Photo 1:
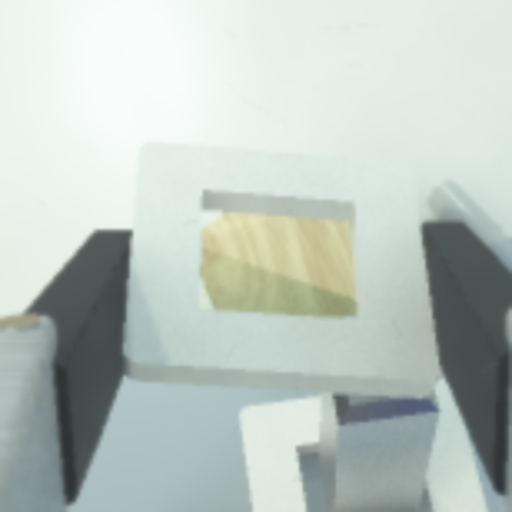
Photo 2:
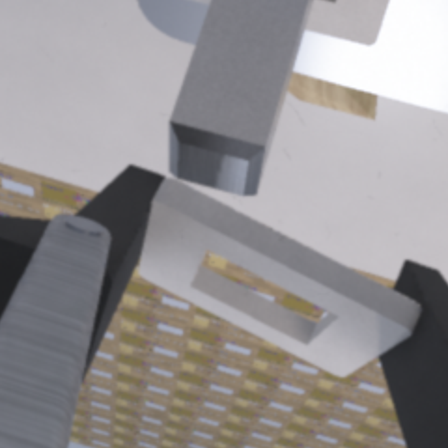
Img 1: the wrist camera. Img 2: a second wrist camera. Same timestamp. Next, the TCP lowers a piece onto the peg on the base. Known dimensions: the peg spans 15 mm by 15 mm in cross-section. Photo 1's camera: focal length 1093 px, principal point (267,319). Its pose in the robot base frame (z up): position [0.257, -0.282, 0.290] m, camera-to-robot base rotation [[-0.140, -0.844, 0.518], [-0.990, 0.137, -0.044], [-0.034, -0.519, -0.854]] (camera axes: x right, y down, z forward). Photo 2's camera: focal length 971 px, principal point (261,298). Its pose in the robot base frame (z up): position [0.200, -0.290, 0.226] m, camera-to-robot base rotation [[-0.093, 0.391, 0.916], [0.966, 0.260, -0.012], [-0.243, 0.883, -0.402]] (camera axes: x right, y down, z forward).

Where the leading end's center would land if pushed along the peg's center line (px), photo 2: (284,229)
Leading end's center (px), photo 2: (270,277)
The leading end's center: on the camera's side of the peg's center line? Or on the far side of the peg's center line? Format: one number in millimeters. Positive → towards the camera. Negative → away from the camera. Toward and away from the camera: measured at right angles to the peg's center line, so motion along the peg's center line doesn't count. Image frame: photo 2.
-12.0
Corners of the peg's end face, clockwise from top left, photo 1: (336,340), (409,330), (425,394), (350,405)
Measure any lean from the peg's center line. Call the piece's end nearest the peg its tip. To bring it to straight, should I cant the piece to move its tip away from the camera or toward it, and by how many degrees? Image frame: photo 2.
Tip away from the camera, 7°
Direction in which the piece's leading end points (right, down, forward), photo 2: [0.42, -0.86, 0.29]
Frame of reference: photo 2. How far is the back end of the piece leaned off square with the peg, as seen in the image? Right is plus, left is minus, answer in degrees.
-10°
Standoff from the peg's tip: 9.3 mm
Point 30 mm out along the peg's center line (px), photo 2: (156,343)
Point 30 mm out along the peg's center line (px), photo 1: (393,249)
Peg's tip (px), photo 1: (380,367)
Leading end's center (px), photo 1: (276,272)
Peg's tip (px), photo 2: (211,170)
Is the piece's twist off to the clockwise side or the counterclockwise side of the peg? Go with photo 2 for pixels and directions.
clockwise
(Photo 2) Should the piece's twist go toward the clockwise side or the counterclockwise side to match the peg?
counterclockwise
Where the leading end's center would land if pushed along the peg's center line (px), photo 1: (278,306)
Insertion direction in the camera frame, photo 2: [0.24, -0.88, 0.40]
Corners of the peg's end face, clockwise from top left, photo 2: (178,142), (248,161), (242,196), (177,178)
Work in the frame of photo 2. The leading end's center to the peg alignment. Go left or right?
Left
